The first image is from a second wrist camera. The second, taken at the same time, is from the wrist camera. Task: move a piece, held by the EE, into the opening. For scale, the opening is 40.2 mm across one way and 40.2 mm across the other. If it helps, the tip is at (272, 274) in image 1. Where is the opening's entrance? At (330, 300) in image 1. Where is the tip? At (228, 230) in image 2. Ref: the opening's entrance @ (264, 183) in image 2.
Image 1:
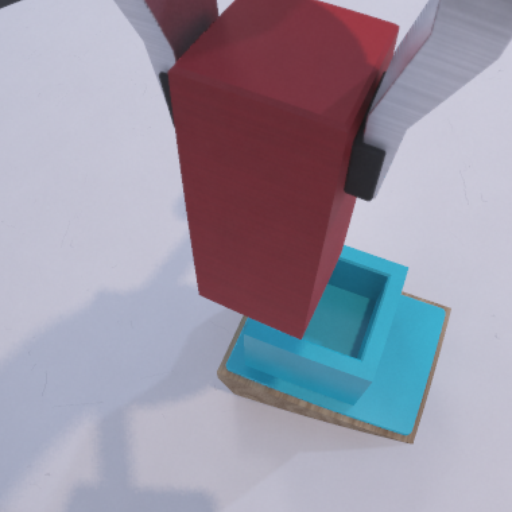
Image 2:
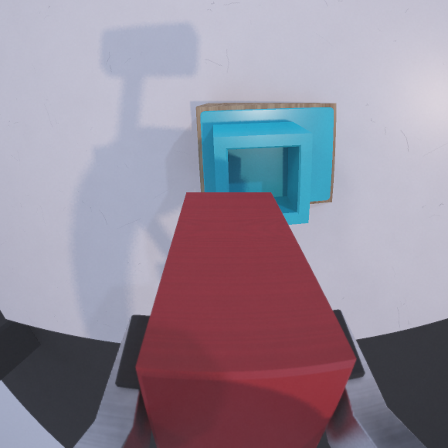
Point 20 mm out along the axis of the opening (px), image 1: (336, 279)
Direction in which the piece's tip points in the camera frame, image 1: [-0.03, 0.63, 0.78]
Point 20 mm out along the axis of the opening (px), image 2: (270, 196)
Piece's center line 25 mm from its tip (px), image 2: (230, 255)
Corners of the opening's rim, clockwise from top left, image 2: (227, 150), (299, 146), (297, 213), (229, 217)
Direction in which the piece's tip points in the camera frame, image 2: [0.01, -0.18, 0.98]
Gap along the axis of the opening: 30.7 mm
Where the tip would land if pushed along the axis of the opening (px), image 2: (225, 205)
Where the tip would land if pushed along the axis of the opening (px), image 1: (270, 306)

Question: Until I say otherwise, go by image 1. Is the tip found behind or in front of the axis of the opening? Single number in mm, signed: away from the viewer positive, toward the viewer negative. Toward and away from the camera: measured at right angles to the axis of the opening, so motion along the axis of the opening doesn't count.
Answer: -8.1

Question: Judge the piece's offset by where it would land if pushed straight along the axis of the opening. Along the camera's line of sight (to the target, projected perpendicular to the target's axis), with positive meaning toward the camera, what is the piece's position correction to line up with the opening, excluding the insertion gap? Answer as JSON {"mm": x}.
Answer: {"mm": -8.1}

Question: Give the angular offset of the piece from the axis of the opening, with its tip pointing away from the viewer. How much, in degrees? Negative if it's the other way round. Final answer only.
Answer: -3

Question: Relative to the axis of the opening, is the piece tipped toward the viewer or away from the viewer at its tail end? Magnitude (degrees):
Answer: 3° away

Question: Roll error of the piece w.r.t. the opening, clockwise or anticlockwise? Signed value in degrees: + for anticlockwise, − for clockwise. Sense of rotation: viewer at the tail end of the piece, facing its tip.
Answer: -3

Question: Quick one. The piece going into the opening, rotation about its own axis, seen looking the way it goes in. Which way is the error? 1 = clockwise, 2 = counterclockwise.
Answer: 1
